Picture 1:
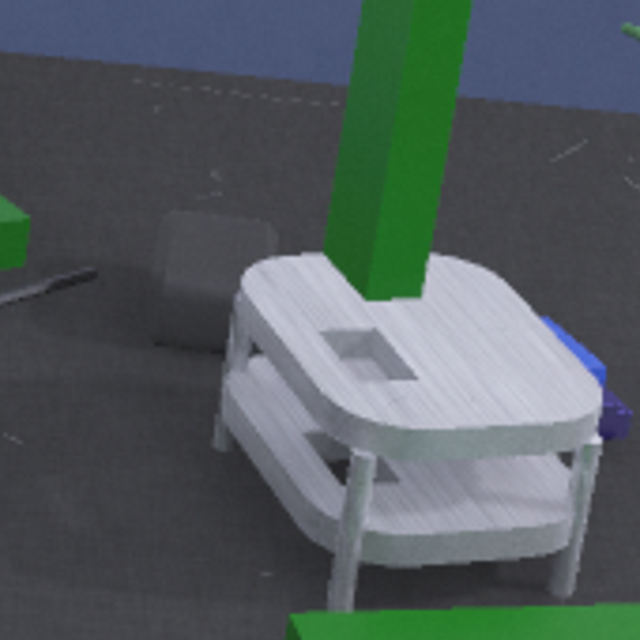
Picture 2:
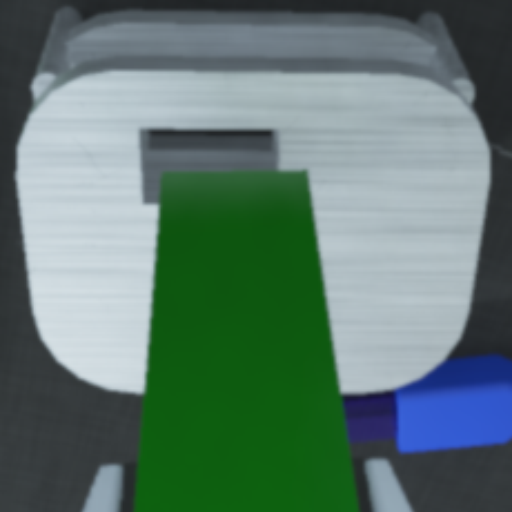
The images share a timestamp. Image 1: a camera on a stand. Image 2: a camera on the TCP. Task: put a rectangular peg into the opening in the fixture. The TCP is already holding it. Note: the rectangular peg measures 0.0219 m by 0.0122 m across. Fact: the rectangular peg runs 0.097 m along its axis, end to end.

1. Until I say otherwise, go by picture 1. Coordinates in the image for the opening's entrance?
(368, 354)

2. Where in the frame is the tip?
(371, 275)

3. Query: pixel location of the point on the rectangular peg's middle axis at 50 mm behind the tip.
(410, 41)

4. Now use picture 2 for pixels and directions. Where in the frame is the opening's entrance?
(210, 168)

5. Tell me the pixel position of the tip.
(235, 209)

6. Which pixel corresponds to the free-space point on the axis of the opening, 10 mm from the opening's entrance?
(210, 194)

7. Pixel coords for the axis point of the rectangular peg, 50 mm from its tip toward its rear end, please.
(241, 393)

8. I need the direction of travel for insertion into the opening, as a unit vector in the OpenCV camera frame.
[-0.04, -0.66, 0.75]

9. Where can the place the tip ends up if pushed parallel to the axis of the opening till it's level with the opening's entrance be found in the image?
(234, 167)

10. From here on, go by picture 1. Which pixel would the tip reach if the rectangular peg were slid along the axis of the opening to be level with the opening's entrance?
(360, 346)

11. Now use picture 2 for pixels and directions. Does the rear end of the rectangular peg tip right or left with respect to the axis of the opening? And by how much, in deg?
0°

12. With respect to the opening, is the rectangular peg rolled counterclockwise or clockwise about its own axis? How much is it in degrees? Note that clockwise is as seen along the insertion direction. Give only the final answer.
counterclockwise, 1°

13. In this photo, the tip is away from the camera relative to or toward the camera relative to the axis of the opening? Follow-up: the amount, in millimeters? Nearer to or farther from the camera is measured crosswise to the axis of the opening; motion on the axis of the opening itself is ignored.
toward, 0.1 mm

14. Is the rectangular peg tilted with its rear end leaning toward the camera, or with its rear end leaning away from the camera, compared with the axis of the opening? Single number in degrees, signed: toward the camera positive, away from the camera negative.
0

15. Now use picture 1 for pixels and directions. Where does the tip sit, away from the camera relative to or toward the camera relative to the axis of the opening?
away
